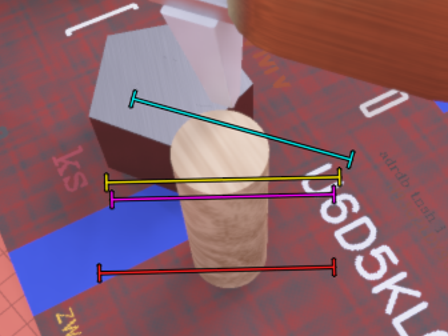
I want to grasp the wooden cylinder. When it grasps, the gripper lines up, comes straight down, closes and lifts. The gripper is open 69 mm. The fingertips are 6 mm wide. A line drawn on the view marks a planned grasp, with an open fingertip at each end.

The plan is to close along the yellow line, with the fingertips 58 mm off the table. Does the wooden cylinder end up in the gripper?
Yes.
